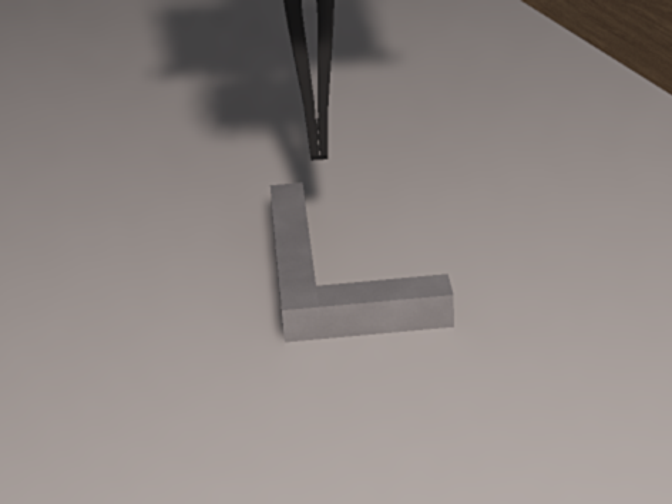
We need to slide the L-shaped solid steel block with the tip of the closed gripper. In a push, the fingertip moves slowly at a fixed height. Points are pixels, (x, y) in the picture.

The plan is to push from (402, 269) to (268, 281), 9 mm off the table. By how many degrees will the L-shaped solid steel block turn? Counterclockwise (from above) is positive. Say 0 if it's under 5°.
0

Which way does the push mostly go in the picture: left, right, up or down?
left
